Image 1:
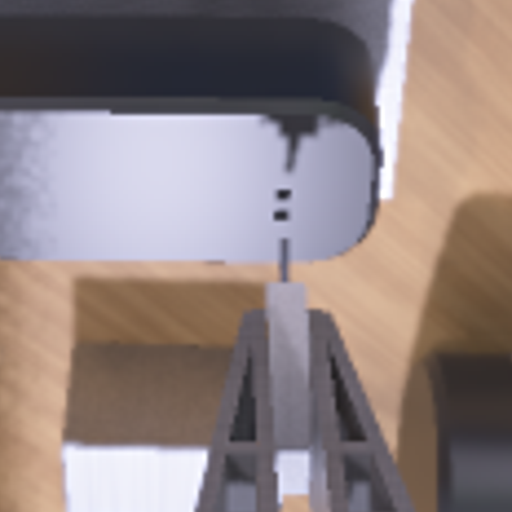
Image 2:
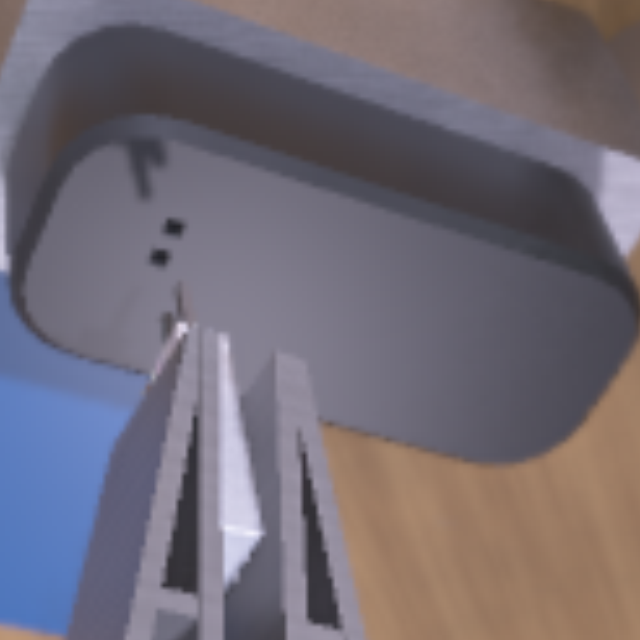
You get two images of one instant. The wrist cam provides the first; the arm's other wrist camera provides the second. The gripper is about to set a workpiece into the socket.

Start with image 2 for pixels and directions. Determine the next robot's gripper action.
It's lined up and straight, so guide it straight in.

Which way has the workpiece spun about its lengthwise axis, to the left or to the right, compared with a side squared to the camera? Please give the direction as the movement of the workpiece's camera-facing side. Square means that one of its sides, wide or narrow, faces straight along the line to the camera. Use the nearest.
Right
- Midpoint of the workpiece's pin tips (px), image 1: (283, 252)
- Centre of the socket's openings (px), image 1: (282, 204)
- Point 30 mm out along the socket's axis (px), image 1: (287, 379)
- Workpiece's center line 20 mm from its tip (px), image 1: (287, 373)
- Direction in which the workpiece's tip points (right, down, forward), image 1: [0.02, -0.69, 0.72]
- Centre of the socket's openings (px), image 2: (166, 243)
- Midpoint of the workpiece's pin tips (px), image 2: (174, 302)
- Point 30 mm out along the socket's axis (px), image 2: (198, 450)
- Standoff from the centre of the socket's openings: 9.1 mm
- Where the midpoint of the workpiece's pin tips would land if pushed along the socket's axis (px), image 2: (165, 245)
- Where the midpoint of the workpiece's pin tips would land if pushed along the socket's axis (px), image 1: (282, 203)
